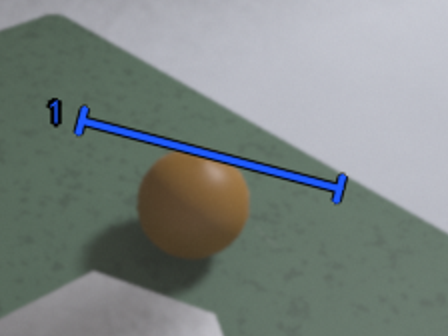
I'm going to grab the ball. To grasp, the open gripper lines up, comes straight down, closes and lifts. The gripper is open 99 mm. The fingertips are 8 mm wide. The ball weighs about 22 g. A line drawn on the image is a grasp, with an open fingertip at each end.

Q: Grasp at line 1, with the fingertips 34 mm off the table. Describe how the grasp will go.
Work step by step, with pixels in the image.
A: Open fingertips: (81, 120) and (339, 188)
Way in: clear.
The fingers overlap it by 4 mm from their tips.
They meet a corner or a slope.
That's too steep for friction to hold.
Answer: It slips out of the fingers as they lift.
